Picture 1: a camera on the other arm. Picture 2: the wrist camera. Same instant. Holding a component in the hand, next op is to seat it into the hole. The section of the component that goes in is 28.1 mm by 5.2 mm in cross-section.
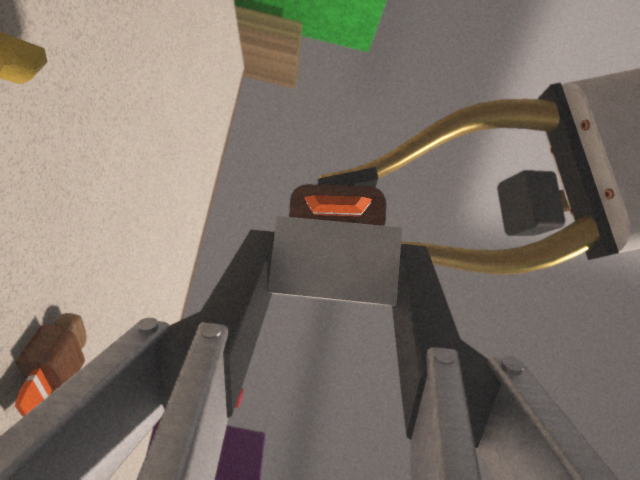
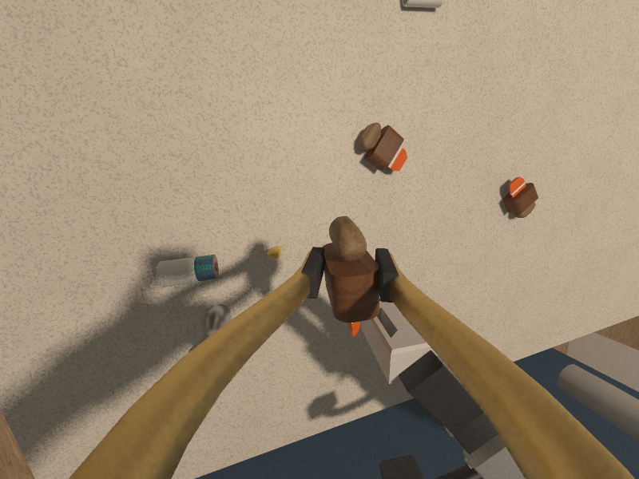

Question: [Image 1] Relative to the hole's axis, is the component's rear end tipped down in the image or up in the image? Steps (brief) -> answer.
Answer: Tip at (337, 200)
30 mm back along its center line: (337, 213)
If it were straight, that would be at (337, 216)
The difference has a component of 2.5 px up in the image
At about 2.09 px/mm, that's 2.5 / 2.09 = 1.2 mm
Its rear end leans asin(1.2 / 30) = 2° that way, so its tip points down in the image
Final answer: up
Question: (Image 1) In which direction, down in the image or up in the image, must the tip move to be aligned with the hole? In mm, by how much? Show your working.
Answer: Tip at (337, 200), hole at (330, 250)
Gap along the axis ≈ 0.7 mm
Pushed straight in, it lands at (337, 200)
Its miss has a component of 50.8 px up in the image
Scale that way ≈ 2.5 px/mm
Offset = 50.8 / 2.5 = 20.3 mm
Final answer: 20.3 mm down
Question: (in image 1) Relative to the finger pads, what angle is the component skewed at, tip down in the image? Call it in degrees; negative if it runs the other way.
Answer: 4
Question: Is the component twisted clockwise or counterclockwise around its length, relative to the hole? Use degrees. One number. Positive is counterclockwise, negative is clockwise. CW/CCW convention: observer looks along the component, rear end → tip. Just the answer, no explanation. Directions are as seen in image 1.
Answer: -3
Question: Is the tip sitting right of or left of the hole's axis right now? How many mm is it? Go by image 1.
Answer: 3.1 mm right
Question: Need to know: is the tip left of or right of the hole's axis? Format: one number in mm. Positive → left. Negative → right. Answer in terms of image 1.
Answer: -3.1
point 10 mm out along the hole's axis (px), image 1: (330, 254)
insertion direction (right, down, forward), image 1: [-0.04, -0.15, -0.99]
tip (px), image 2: (351, 324)
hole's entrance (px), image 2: (384, 318)
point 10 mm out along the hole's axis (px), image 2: (384, 304)
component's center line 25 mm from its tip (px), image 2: (349, 287)
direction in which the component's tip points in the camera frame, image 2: [0.10, 0.93, 0.35]
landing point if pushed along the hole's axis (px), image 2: (351, 325)
